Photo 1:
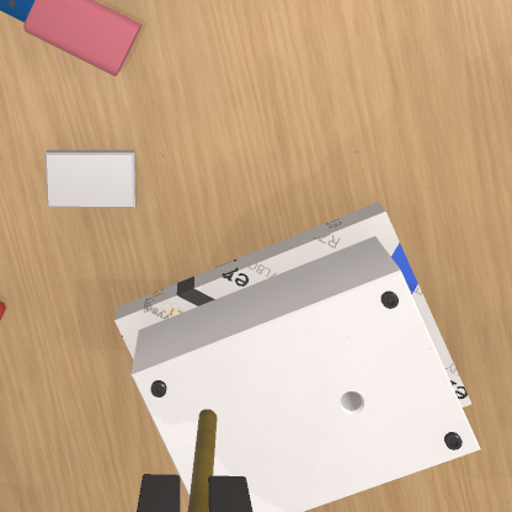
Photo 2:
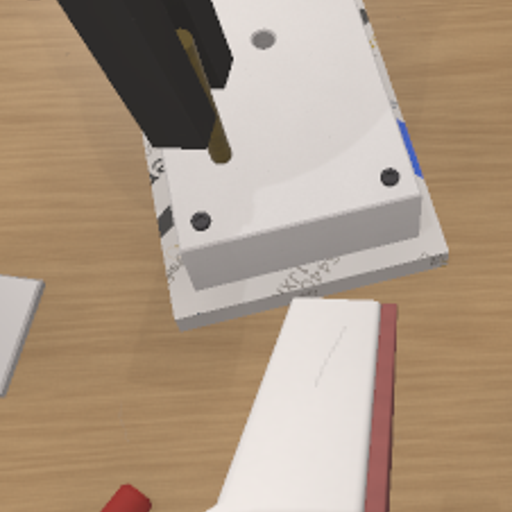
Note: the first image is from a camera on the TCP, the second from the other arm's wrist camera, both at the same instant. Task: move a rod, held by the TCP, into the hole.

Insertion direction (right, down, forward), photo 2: [-0.01, 0.50, 0.86]
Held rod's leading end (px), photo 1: (208, 417)
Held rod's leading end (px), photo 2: (221, 154)
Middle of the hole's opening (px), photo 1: (351, 402)
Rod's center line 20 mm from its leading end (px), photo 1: (200, 492)
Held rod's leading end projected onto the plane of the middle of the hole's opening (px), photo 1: (207, 397)
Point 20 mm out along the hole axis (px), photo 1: (378, 473)
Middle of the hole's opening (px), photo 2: (263, 39)
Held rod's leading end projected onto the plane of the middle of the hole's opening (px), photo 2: (226, 172)
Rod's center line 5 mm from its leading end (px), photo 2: (217, 143)
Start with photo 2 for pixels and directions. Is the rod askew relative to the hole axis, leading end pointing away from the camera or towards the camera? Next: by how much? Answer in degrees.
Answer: Away, 5°
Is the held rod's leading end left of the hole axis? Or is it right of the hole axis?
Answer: Left
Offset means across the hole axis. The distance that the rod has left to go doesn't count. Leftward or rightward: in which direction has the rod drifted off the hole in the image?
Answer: Leftward
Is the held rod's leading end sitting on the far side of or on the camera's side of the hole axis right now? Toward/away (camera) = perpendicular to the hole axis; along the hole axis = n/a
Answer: Camera's side
